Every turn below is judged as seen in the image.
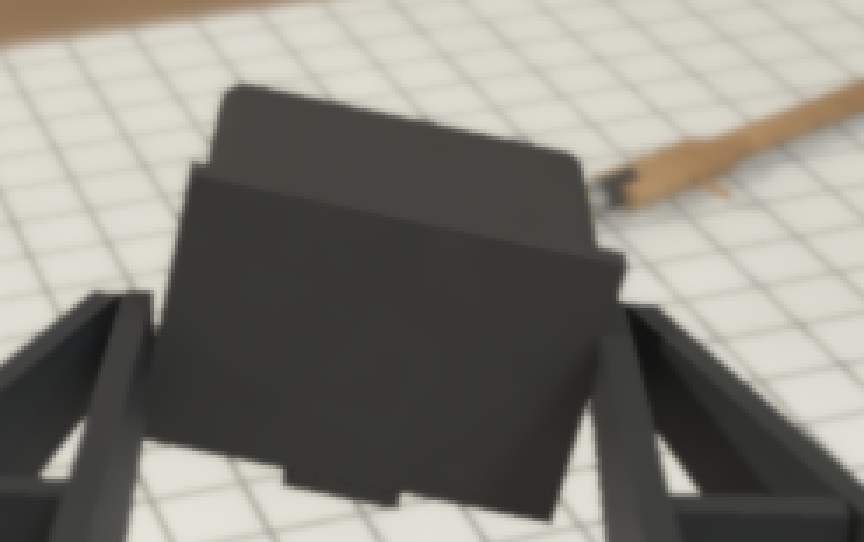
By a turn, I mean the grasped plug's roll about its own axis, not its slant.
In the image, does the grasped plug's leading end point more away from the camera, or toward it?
Away

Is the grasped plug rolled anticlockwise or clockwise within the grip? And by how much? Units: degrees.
Clockwise, 11 deg
